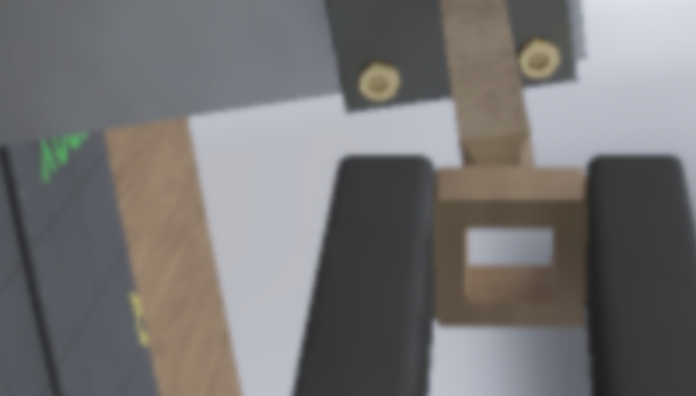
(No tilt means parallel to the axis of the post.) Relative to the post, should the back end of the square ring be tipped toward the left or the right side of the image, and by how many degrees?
Toward the right side, 5 degrees
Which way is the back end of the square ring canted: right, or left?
It's canted left.
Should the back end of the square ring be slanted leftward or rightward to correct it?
It should be slanted rightward.
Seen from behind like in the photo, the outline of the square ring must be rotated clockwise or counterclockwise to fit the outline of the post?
counterclockwise
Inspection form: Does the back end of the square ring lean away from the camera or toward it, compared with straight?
The back end leans 5° toward the camera.
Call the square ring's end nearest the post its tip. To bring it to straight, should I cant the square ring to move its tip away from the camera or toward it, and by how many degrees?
Tip toward the camera, 5°
